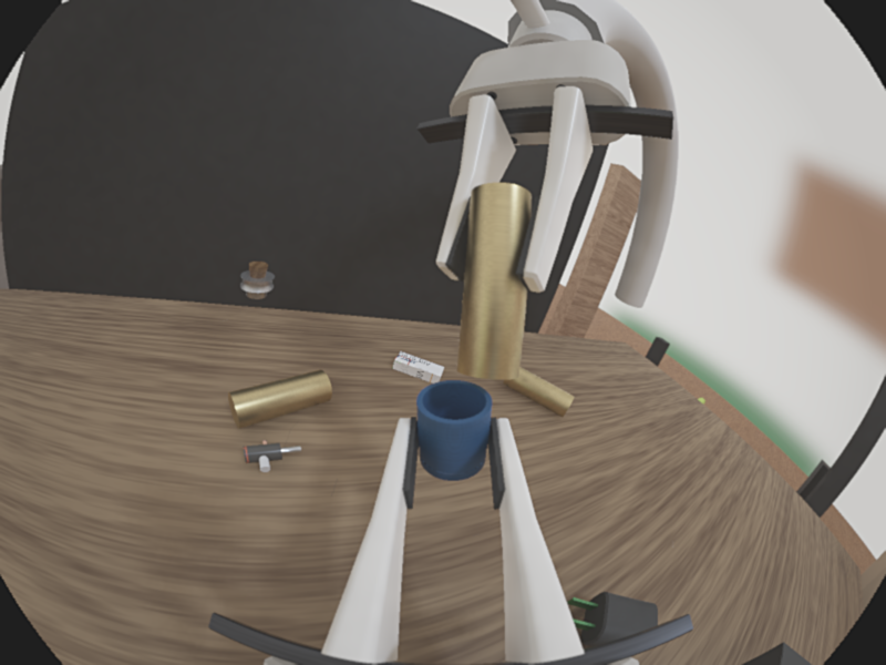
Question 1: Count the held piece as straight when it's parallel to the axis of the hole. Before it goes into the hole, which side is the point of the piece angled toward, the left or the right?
It's angled toward the left.

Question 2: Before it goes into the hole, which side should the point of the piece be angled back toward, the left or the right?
It should be angled back toward the right.

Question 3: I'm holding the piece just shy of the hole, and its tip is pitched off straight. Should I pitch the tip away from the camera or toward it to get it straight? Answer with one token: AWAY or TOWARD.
AWAY

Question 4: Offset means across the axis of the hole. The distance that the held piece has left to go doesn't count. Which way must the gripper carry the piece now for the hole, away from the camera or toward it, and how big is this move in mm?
Toward the camera, 7 mm.

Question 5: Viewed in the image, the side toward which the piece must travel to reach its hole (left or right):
Left

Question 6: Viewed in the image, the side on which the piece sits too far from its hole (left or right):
Right

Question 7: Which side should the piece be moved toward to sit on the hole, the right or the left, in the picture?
left
